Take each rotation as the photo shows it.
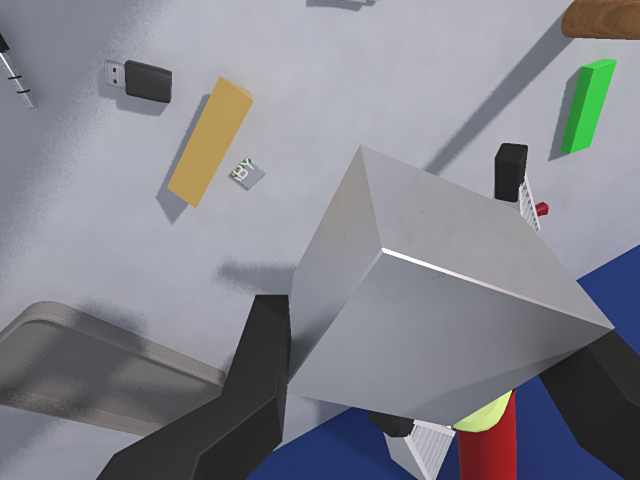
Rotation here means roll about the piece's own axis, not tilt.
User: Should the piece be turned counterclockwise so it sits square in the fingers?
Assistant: Yes
